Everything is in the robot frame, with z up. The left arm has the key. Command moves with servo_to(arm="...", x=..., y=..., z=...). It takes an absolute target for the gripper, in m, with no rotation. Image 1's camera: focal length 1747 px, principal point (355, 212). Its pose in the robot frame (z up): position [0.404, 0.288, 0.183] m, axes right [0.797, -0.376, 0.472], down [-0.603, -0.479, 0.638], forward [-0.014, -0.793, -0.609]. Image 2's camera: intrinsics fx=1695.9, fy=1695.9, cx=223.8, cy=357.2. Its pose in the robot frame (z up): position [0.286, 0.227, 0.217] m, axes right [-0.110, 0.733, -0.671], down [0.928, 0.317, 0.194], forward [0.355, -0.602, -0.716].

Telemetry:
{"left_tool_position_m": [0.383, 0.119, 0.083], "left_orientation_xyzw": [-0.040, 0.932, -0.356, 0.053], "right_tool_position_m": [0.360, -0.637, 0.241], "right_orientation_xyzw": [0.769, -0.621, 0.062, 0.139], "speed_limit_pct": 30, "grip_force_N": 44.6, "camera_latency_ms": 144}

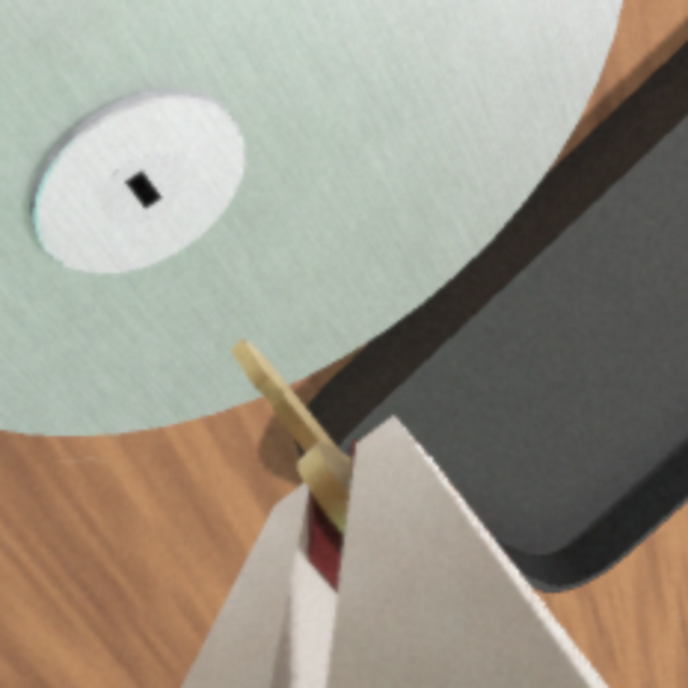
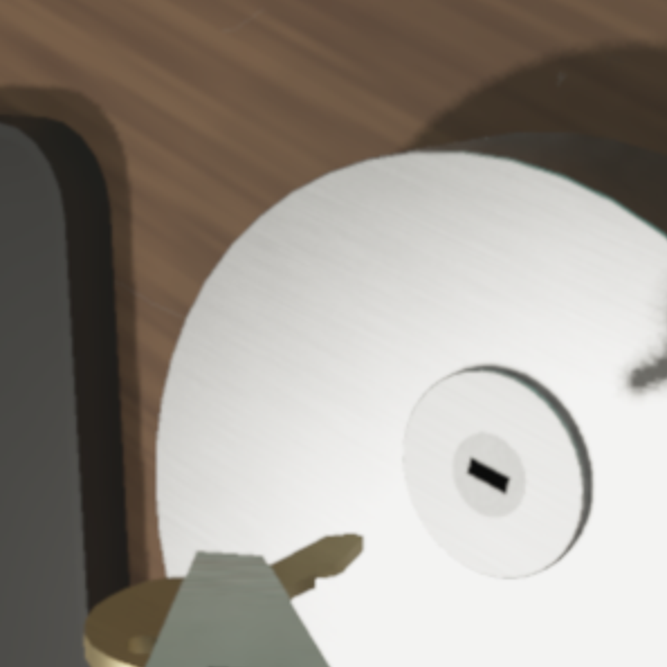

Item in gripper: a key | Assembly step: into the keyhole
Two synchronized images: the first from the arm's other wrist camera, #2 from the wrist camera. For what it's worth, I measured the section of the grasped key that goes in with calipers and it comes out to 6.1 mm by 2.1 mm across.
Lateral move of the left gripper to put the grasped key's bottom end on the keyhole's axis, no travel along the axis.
servo_to(arm="left", x=0.383, y=0.117, z=0.083)
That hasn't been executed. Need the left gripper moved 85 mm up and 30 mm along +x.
servo_to(arm="left", x=0.413, y=0.119, z=0.168)
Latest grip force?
44.6 N
